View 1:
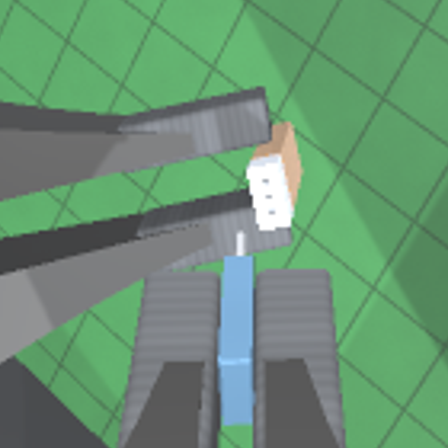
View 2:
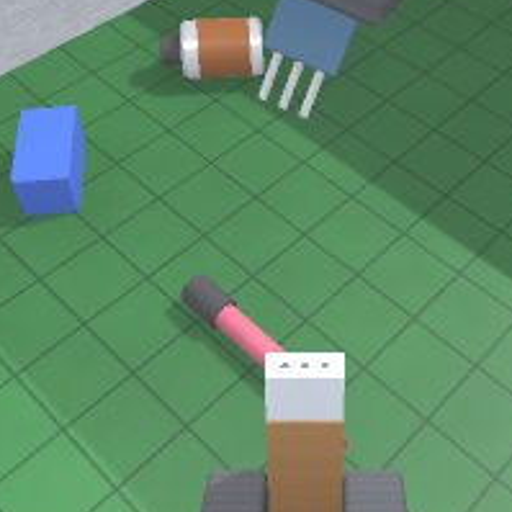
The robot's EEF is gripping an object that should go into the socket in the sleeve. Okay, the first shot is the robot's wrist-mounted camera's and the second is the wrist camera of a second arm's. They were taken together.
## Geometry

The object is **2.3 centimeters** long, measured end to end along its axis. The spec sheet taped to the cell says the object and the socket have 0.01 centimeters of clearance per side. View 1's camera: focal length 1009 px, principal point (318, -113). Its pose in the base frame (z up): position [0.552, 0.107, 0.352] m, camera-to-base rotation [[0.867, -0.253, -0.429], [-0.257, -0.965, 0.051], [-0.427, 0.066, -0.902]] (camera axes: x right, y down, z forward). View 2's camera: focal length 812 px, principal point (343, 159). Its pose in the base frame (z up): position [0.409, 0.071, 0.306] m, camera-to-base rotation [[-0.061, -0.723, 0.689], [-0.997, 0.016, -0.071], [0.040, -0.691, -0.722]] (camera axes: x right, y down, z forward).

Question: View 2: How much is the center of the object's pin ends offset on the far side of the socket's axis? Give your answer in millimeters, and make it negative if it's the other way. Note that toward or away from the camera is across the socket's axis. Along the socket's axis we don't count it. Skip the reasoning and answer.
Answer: 0.2
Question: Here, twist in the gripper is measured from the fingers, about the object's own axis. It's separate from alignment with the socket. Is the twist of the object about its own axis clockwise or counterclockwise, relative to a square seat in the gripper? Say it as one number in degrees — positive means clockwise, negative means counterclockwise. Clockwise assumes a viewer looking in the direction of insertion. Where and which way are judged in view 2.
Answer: -2.1
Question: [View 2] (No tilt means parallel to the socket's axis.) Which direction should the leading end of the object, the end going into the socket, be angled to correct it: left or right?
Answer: right
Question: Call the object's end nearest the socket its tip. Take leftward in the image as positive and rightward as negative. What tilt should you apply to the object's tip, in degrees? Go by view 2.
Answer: -21.0°
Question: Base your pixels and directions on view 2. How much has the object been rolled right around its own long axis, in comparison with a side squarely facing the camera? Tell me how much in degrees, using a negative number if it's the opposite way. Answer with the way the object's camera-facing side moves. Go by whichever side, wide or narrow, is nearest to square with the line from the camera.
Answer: -6.7
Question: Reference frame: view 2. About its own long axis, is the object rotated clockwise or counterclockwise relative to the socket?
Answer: clockwise
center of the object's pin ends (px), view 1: (241, 252)
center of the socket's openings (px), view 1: (268, 197)
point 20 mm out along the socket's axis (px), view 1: (256, 234)
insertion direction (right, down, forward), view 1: [0.04, 0.04, 1.00]
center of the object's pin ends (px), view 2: (282, 106)
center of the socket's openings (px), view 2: (304, 364)
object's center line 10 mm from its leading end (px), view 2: (313, 25)
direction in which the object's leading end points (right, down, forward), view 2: [-0.37, 0.87, 0.34]
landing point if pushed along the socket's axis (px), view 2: (287, 364)
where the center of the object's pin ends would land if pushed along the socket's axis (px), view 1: (266, 182)
